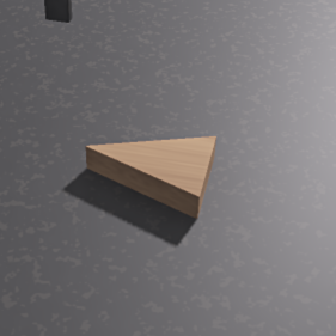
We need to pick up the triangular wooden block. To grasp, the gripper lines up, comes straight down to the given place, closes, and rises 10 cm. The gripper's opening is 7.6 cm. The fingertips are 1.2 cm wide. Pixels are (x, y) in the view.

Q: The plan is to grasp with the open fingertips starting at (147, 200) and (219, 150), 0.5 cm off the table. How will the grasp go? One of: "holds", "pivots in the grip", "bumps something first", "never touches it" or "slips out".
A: holds
